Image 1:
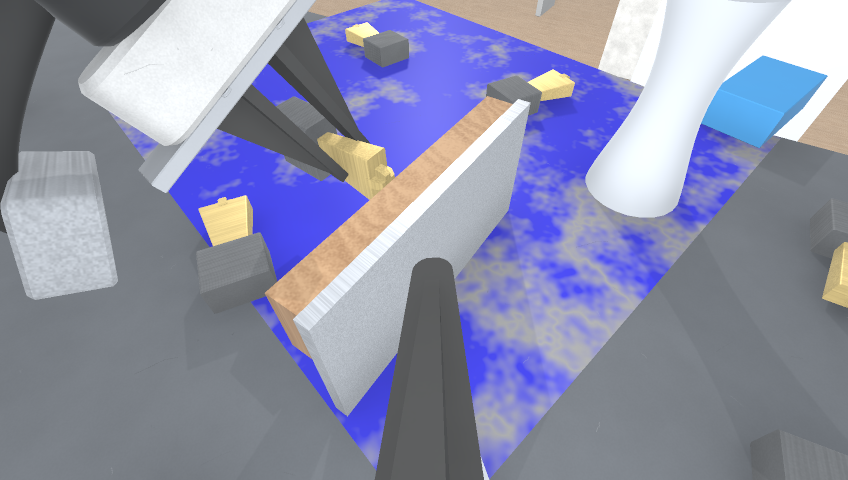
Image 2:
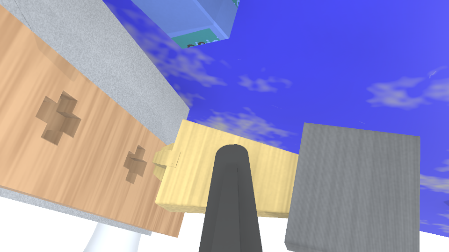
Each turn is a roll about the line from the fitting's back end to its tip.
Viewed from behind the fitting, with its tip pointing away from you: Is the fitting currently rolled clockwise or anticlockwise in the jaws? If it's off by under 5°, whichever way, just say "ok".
Anticlockwise

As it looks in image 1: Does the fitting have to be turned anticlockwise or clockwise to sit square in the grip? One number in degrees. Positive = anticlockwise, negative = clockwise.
24

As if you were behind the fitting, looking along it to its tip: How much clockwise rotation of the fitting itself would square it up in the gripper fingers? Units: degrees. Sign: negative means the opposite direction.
24
